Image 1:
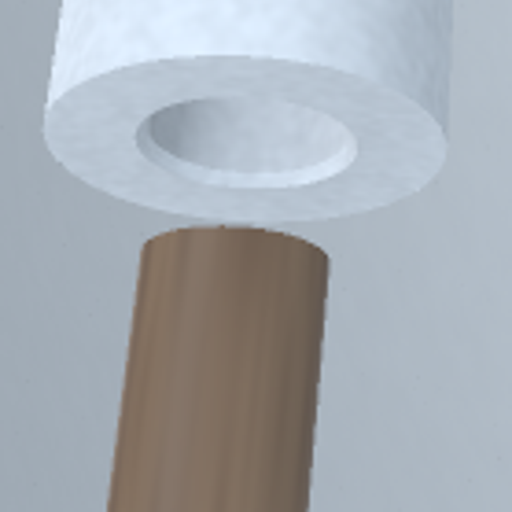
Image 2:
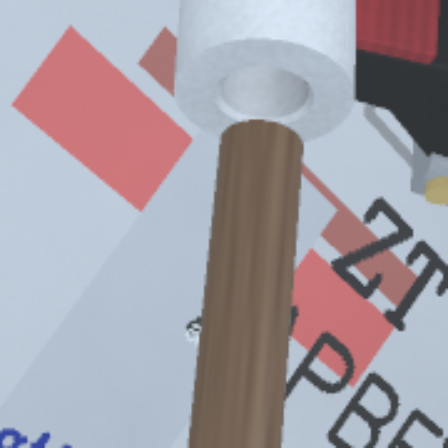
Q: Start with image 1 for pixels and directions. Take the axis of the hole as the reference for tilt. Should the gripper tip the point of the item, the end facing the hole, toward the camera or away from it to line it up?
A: Away from it
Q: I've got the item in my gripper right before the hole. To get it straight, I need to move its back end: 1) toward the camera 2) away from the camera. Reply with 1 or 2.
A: 1
